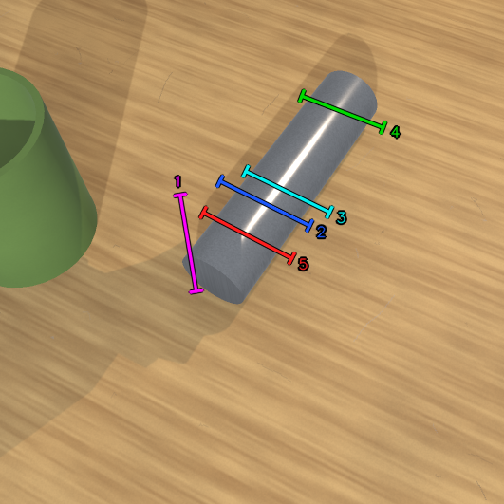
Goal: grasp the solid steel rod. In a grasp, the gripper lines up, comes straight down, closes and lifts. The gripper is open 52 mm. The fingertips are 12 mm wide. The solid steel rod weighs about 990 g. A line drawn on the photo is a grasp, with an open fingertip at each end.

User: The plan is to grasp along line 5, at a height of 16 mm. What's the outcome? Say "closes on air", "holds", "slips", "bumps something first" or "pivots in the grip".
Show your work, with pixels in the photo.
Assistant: Open fingertips: (203, 212) and (291, 258)
Way in: clear.
The fingers overlap it by 18 mm from their tips.
Width at the pads: 34 mm
Once gripped, the pads press on it head-on.
Weight: about 990 g
Center of mass: (287, 180), 38 mm horizontally from the middle of where it's gripped
That's more twist than the pads can resist.
Answer: pivots in the grip
